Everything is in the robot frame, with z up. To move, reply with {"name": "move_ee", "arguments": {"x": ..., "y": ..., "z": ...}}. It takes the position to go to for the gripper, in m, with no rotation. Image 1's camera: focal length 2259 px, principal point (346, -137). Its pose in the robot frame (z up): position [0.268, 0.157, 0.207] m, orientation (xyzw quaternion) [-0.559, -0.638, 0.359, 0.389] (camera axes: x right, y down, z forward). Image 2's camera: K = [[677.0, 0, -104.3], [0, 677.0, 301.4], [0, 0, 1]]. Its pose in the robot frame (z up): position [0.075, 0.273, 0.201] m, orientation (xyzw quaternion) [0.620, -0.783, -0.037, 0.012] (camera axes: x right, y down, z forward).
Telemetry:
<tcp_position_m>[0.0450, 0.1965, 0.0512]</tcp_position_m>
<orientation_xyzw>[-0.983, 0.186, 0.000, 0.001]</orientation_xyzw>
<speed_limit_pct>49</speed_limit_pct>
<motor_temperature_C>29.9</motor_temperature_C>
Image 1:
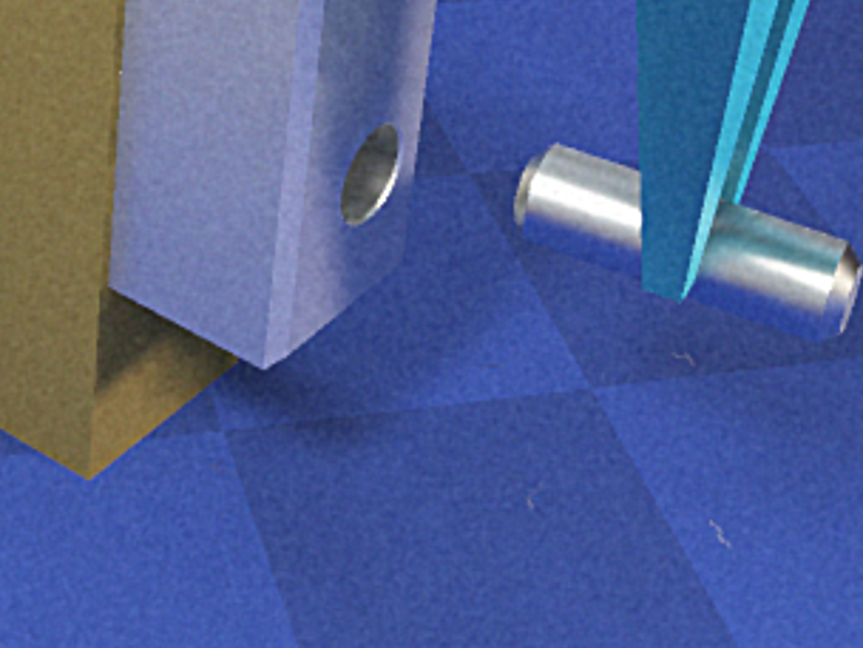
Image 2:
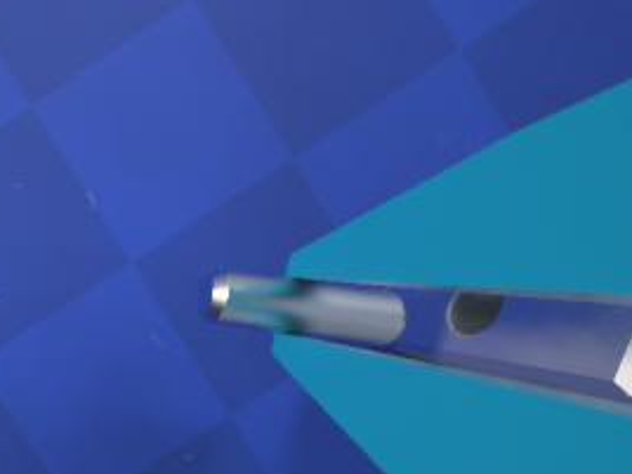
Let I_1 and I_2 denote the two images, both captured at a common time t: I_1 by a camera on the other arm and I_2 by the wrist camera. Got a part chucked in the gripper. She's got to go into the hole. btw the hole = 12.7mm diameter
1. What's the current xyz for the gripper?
[0.0450, 0.1965, 0.0512]
